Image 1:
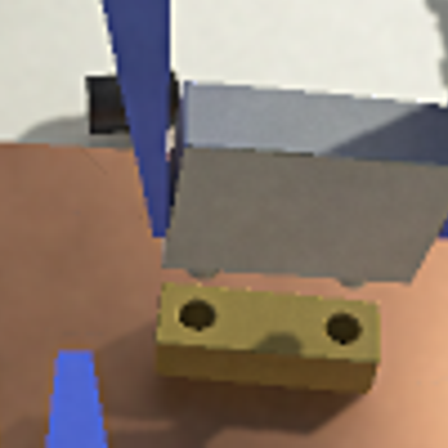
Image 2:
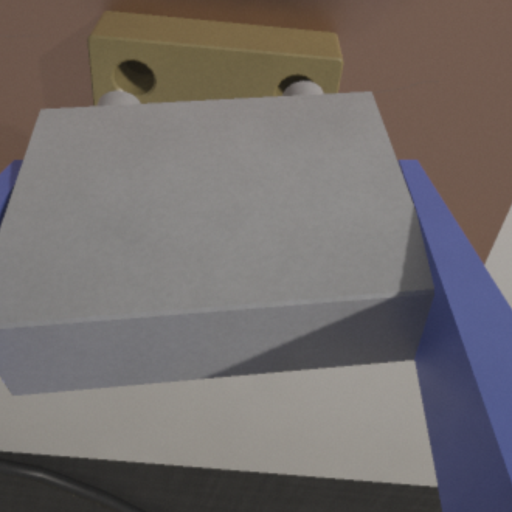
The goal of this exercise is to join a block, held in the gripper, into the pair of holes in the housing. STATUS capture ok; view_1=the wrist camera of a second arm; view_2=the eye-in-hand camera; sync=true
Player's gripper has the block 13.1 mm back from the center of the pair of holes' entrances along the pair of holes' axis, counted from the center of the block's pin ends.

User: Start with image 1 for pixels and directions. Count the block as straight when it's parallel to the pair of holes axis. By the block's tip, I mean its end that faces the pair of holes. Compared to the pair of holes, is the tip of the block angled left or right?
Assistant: Left.
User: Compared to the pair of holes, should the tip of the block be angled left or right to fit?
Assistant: Right.
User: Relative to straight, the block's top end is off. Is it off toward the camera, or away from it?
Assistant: toward
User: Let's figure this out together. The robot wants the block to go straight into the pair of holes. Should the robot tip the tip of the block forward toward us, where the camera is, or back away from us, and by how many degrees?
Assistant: Forward toward us, 5 degrees.
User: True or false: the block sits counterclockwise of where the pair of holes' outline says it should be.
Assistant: True.
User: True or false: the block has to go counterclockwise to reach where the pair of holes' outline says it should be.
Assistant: False.
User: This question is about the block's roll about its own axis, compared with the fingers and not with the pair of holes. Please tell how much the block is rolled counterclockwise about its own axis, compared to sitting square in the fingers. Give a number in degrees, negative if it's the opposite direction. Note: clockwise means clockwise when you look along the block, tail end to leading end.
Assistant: 0
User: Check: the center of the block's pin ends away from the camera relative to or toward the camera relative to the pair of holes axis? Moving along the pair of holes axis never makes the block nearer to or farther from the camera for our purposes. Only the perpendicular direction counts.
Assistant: Away
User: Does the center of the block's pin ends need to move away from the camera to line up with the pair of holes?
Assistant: No
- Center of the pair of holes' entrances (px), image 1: (269, 321)
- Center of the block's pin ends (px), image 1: (277, 271)
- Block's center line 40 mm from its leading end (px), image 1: (318, 156)
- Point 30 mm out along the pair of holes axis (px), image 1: (284, 234)
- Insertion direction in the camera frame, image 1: [0.00, 0.56, 0.83]
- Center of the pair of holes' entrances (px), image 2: (215, 86)
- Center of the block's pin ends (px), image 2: (212, 101)
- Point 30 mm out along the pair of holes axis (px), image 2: (201, 176)
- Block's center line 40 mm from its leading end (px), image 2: (216, 281)
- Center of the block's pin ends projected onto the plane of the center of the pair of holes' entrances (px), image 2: (217, 68)
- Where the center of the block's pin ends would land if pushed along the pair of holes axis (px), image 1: (271, 307)
